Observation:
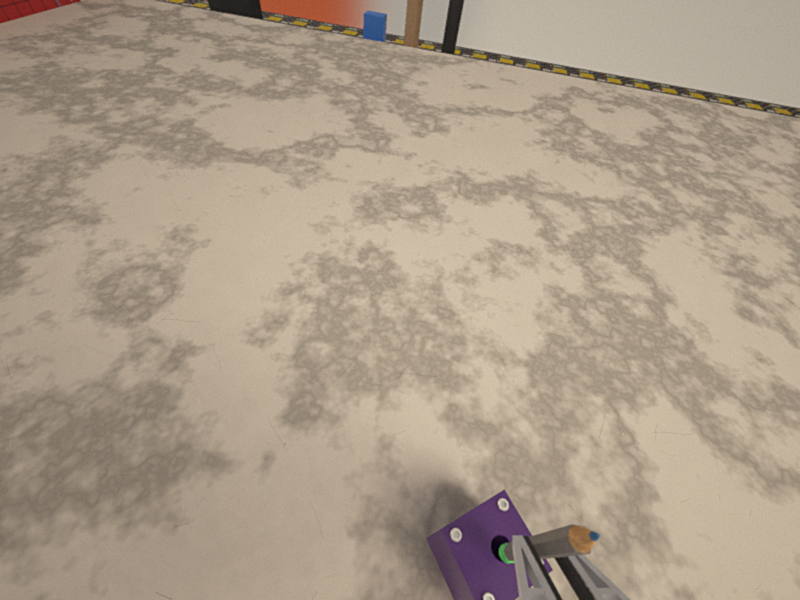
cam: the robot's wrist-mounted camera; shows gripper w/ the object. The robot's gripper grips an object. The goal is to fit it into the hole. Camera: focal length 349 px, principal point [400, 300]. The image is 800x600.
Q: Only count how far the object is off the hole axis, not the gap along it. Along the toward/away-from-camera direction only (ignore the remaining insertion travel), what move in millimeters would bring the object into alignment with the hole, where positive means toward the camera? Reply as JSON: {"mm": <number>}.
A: {"mm": -2}
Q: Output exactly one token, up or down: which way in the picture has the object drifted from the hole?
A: down
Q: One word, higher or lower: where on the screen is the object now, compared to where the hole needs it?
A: lower
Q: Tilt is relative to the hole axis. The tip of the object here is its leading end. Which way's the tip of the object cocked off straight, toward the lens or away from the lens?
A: Away
